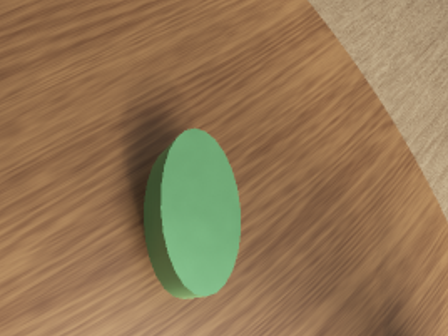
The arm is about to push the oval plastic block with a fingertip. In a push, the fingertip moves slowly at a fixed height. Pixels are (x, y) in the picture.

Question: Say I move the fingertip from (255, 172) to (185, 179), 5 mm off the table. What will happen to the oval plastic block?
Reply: It slides, and turns counterclockwise by about 20° (seen from above).
